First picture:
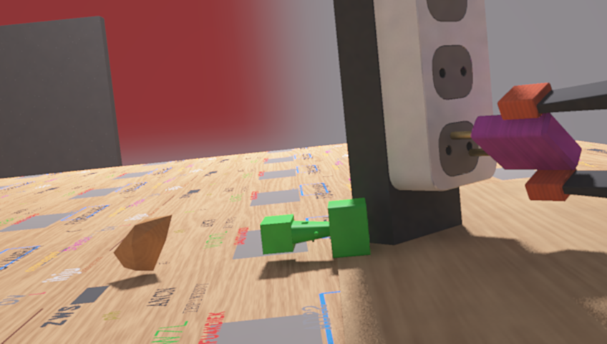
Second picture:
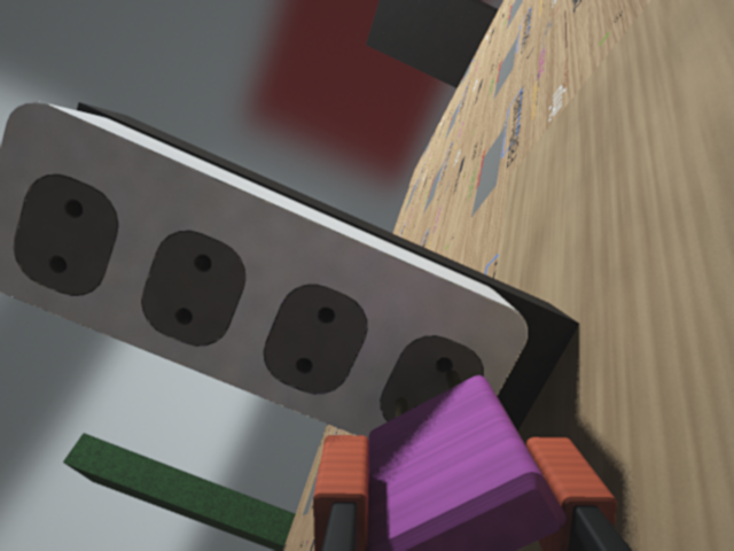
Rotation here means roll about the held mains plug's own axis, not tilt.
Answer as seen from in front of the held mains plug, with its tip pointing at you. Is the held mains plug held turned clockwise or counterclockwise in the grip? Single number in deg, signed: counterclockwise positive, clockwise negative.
-30.8
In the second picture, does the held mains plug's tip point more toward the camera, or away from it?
Away
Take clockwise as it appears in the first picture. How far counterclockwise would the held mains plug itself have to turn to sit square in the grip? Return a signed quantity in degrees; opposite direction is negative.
-30.8
